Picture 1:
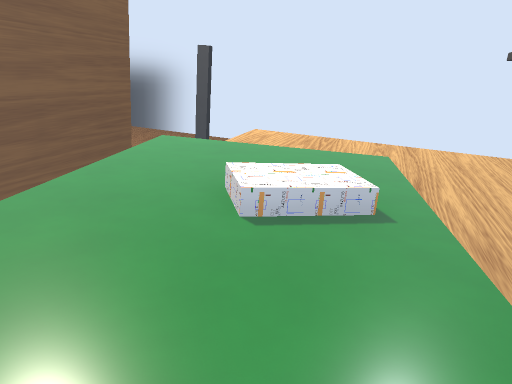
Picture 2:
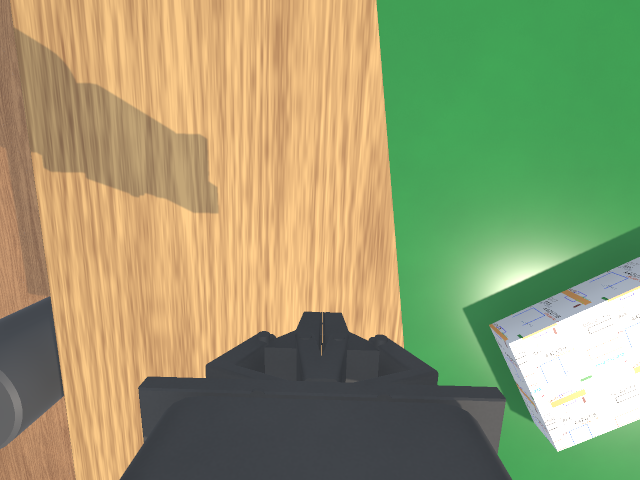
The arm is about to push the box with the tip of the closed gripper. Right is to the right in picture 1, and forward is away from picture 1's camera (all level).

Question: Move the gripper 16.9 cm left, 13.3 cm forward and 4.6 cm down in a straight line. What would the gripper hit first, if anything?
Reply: Nothing
